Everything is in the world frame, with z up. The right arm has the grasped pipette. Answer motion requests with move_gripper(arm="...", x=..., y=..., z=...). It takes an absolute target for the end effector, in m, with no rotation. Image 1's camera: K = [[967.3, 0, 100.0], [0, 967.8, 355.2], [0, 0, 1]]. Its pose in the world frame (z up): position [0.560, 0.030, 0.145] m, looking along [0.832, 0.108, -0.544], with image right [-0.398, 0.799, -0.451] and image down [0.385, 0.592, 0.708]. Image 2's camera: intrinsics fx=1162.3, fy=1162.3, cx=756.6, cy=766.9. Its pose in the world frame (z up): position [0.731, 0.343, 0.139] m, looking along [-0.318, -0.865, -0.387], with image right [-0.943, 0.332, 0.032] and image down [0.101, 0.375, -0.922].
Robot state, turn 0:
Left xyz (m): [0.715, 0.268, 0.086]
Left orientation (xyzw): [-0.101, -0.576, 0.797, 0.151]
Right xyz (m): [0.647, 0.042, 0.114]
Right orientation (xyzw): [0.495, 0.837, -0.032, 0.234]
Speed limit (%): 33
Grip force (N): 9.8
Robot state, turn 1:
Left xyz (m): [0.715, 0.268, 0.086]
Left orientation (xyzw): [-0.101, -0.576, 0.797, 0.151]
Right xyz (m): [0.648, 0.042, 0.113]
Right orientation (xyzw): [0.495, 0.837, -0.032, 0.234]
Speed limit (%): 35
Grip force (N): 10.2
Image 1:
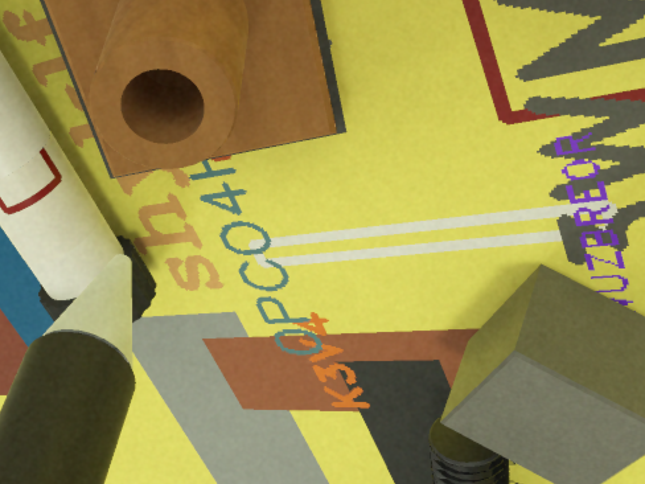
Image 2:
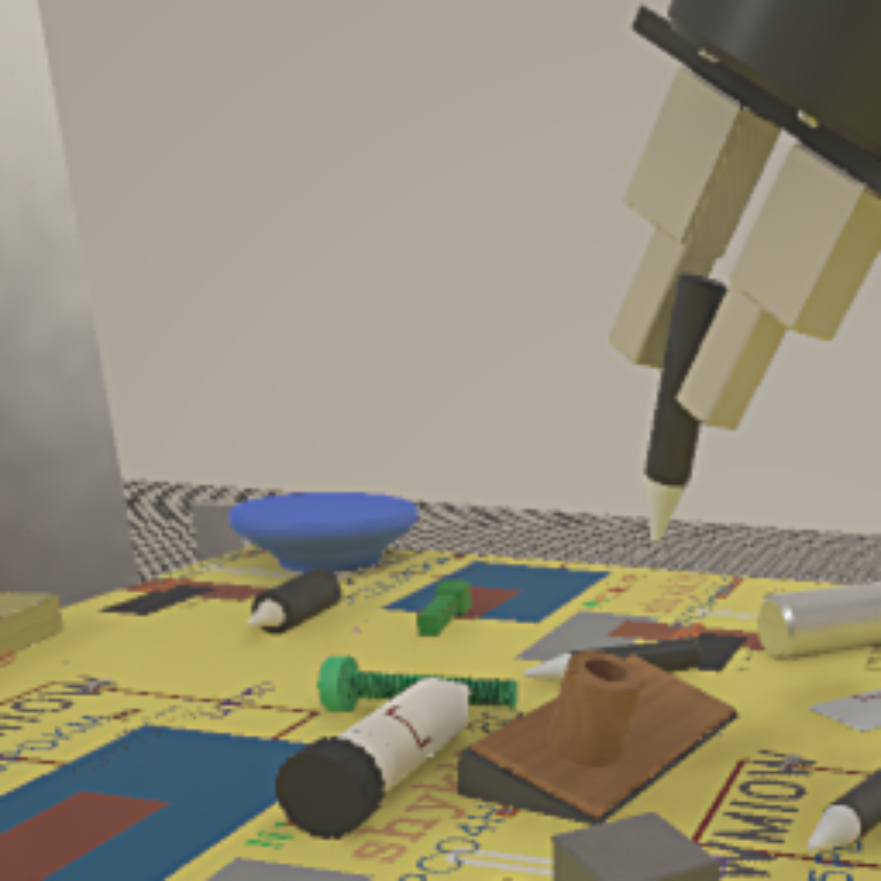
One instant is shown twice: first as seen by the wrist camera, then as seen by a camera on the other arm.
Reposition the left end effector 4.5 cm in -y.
move_gripper(arm="left", x=0.715, y=0.223, z=0.086)
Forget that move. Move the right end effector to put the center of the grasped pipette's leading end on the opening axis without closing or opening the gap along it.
move_gripper(arm="right", x=0.651, y=0.044, z=0.113)
